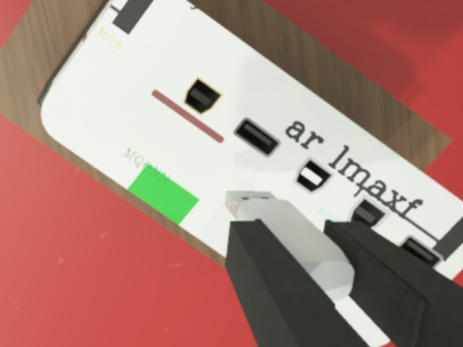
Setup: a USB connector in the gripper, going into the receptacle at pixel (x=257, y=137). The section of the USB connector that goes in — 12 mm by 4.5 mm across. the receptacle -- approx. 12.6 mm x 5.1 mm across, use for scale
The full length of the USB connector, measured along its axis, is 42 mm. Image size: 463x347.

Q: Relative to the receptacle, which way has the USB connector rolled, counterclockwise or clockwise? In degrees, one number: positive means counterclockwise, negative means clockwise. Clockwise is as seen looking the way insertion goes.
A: 34
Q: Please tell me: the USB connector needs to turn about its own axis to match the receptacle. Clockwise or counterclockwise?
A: Clockwise
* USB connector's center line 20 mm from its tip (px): [276, 231]
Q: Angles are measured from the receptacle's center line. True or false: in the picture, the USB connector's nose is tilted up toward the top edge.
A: True
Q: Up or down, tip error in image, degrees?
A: Up 3°
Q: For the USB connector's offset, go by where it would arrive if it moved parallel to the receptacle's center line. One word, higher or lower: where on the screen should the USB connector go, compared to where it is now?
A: higher
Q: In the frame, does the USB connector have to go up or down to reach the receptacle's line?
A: It has to go up in the frame.
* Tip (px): [247, 198]
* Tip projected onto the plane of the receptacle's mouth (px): [228, 173]
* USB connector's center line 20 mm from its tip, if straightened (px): [269, 227]
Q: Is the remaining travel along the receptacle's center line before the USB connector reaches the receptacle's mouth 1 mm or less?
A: No
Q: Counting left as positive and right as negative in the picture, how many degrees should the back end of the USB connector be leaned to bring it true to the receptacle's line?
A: 5°
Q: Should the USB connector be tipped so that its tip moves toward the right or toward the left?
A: Its tip should move toward the right.
